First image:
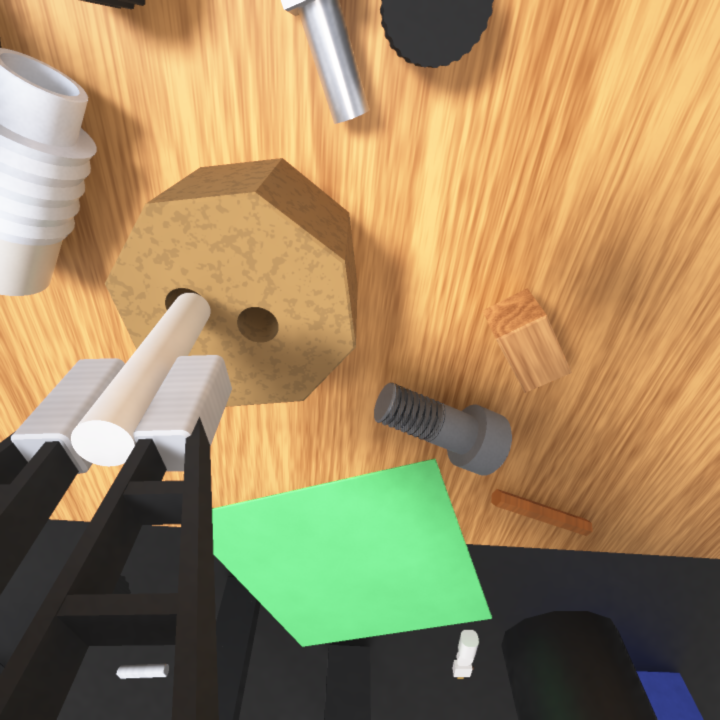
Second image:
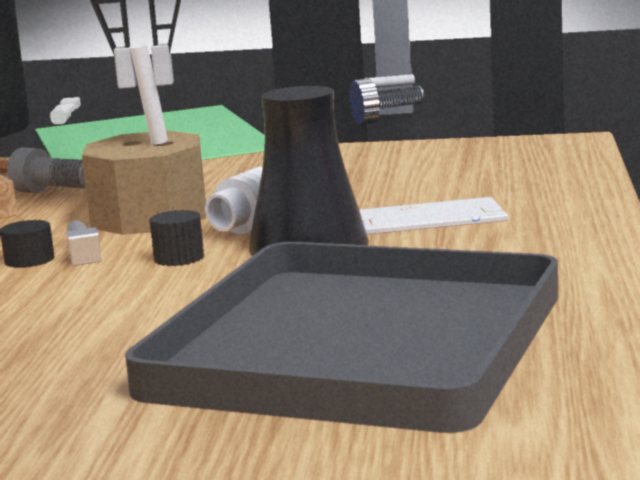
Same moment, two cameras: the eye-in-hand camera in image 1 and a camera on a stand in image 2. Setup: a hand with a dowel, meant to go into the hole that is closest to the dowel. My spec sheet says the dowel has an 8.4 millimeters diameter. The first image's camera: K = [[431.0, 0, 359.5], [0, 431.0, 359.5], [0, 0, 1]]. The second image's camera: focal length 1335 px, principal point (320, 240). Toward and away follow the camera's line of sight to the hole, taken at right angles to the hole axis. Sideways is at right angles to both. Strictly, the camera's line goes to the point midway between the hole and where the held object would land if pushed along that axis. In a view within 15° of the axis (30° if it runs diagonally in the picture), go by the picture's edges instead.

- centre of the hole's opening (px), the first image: (186, 307)
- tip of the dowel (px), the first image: (192, 309)
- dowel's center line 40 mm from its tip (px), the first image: (128, 405)
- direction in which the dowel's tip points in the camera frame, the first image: [-0.08, -0.49, 0.87]
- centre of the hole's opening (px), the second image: (163, 143)
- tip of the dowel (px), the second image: (159, 141)
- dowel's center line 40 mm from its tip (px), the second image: (142, 64)
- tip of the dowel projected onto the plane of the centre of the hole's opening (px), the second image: (159, 143)
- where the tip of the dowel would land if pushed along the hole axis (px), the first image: (194, 306)
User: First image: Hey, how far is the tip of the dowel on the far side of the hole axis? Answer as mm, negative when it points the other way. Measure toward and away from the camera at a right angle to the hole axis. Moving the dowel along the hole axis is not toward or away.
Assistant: -1
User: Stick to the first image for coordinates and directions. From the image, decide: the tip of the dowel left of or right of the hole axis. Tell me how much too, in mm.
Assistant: right, 1 mm
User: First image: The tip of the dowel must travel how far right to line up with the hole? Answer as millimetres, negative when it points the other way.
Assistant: -1
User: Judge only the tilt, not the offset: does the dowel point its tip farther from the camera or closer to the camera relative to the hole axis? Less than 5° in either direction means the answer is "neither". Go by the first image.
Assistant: farther
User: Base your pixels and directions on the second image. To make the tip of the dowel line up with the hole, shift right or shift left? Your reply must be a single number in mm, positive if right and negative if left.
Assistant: 2
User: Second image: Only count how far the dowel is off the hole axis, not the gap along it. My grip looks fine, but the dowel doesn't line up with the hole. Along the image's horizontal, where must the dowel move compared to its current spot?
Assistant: To the right of it.
